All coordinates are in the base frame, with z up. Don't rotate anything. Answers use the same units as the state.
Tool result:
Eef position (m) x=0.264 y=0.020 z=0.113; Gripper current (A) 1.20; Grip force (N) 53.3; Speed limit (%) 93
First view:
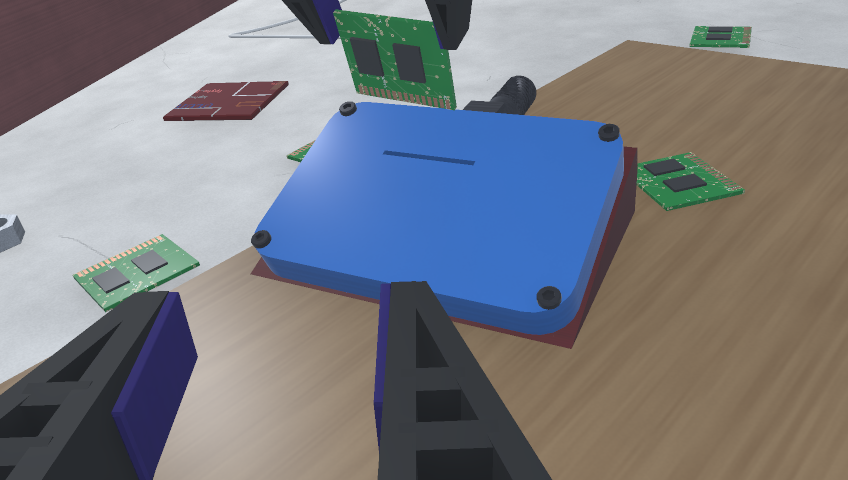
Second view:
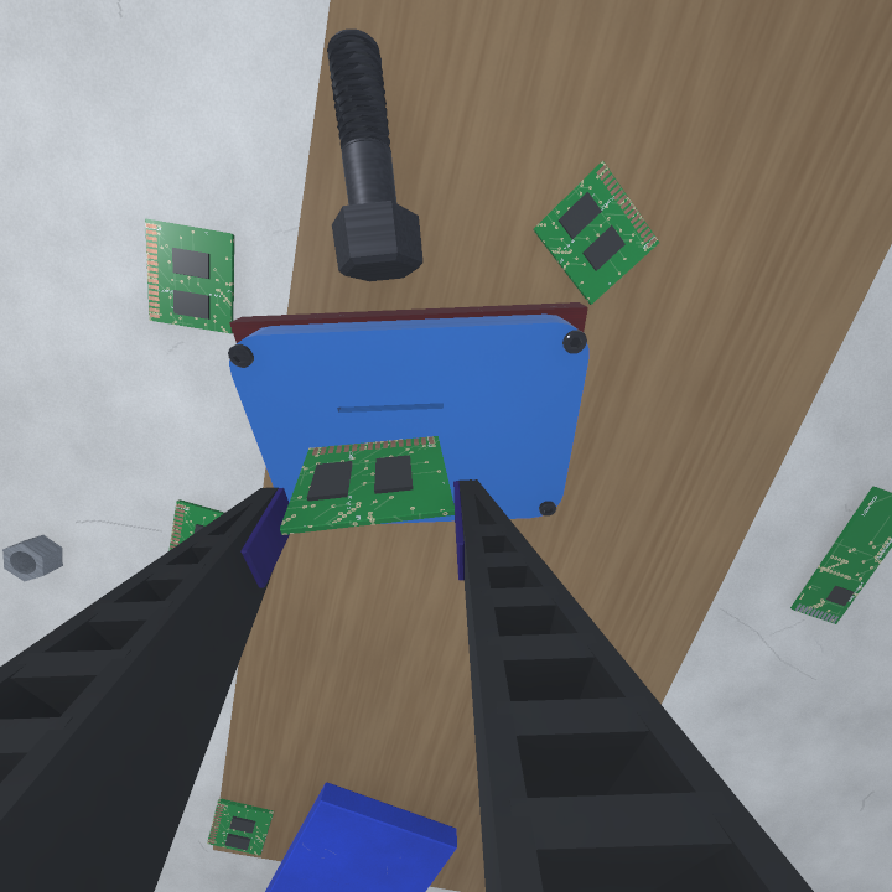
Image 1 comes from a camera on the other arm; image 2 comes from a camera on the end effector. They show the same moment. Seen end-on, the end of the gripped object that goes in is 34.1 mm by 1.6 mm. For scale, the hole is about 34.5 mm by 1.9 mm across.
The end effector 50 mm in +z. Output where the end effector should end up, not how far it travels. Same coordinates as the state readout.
x=0.264 y=0.020 z=0.163
